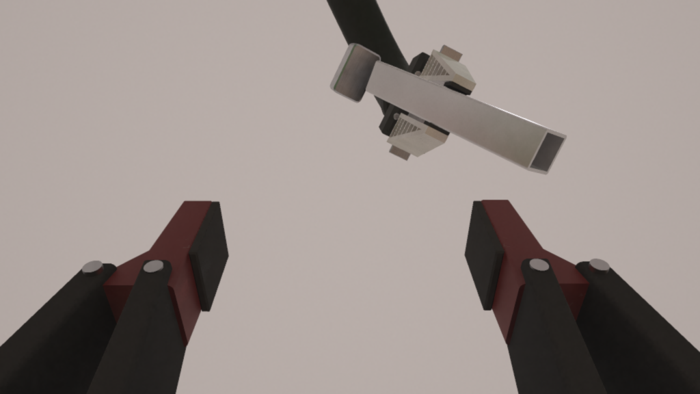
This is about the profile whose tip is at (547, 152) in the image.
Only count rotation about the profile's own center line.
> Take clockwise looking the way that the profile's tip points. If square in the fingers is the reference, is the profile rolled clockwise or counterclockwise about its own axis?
Clockwise
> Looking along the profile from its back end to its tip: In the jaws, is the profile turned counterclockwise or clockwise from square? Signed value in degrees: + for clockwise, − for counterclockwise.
7
